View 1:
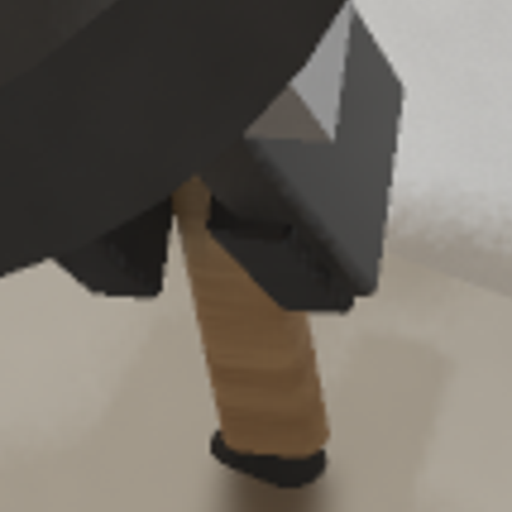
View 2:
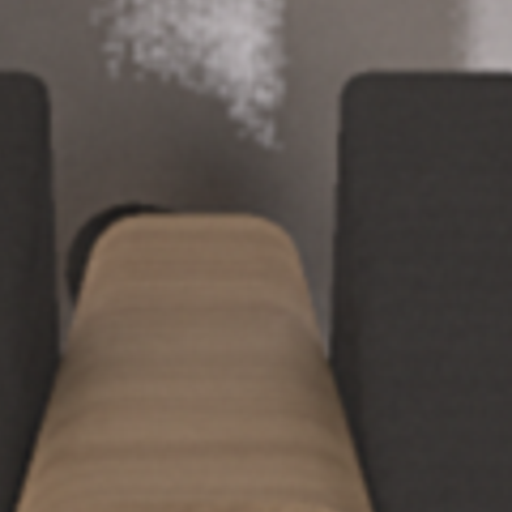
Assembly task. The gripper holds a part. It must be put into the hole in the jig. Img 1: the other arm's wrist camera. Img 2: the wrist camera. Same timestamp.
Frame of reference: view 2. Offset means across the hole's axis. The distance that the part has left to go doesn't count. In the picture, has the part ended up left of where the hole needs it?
No
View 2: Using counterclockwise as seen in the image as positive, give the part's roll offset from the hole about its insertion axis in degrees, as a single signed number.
17
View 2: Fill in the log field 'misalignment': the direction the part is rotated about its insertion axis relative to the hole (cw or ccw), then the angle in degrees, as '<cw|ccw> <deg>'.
ccw 17
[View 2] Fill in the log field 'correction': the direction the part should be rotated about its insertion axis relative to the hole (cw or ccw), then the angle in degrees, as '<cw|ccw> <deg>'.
cw 17
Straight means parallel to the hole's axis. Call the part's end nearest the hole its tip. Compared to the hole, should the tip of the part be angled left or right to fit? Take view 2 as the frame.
Left.
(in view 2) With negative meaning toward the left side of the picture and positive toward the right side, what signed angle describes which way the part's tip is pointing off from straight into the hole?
+5°
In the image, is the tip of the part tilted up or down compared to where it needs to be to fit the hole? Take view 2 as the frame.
up
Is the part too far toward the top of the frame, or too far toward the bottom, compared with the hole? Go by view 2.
Too far toward the top
